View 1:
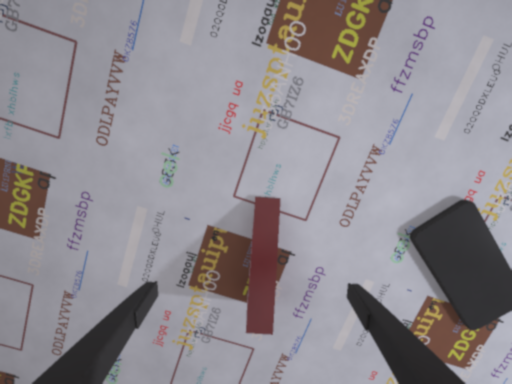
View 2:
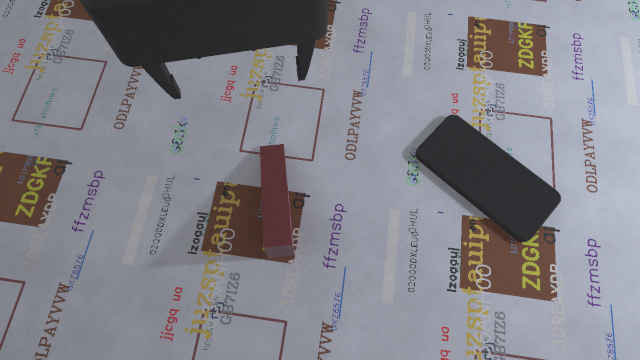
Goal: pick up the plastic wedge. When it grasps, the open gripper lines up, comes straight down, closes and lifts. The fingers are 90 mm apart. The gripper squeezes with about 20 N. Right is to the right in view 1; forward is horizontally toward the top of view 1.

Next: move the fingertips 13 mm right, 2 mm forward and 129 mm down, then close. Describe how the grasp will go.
The fingers miss it, and close on air.
